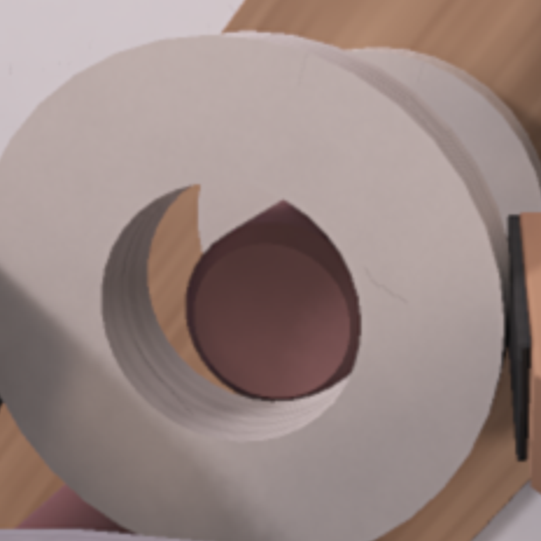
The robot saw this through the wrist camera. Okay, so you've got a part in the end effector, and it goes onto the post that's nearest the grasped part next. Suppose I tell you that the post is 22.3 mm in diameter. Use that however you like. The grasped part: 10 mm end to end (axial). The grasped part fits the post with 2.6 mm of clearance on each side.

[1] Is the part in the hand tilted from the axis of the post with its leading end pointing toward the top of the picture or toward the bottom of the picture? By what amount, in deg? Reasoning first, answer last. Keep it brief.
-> Leading end at [264, 286]
10 mm back along its center line: [230, 314]
If it were straight, that would be at [230, 314]
The difference has a component of 0.0 px toward the bottom of the picture
At about 9.35 px/mm, that's 0.0 / 9.35 = 0.0 mm
Its back end leans asin(0.0 / 10) = 0° that way
So: 0°
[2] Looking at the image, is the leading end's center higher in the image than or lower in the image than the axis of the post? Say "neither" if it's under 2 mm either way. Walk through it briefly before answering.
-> Leading end at [264, 286], post at [271, 322]
Gap along the axis ≈ 0.2 mm
Pushed straight on, it lands at [265, 286]
Its miss has a component of 35.9 px toward the top of the picture
Scale that way ≈ 8.49 px/mm
Offset = 35.9 / 8.49 = 4.2 mm
So: higher
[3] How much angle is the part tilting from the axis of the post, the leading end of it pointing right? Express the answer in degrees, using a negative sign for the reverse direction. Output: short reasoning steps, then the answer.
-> Leading end at [264, 286]
10 mm back along its center line: [230, 314]
If it were straight, that would be at [230, 314]
The difference has a component of 0.1 px left
At about 9.4 px/mm, that's 0.1 / 9.4 = 0.0 mm
Its back end leans asin(0.0 / 10) = 0° that way
So: 0
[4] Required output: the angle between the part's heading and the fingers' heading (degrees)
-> 30°
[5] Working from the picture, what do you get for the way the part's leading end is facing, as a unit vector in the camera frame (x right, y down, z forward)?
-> [0.13, -0.21, 0.97]
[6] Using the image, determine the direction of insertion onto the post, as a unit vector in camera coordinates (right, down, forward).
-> [0.12, -0.21, 0.97]
